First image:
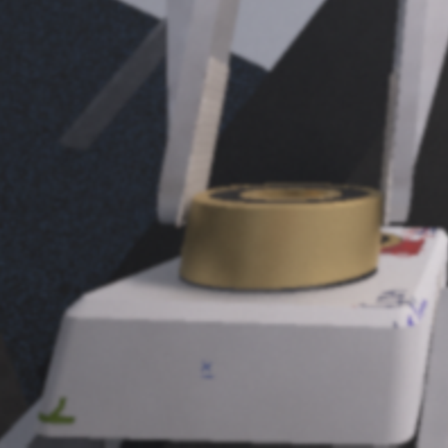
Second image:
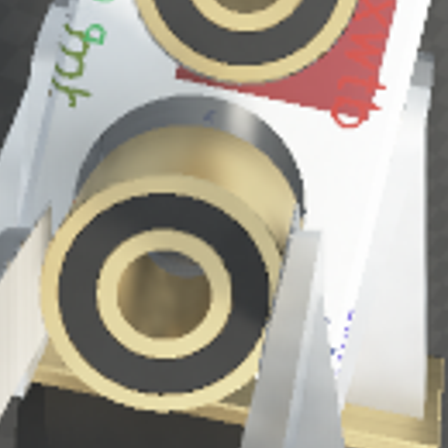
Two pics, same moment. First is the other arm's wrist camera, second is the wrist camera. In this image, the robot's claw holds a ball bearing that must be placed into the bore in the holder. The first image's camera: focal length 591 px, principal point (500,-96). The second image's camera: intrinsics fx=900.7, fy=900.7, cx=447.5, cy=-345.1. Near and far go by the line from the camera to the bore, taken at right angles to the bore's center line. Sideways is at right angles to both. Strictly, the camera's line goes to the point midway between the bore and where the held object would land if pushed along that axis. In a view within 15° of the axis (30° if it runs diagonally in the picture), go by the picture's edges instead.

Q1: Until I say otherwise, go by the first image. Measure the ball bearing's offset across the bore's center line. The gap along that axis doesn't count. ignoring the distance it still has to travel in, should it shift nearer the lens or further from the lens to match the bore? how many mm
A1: further from the lens, 3.2 mm
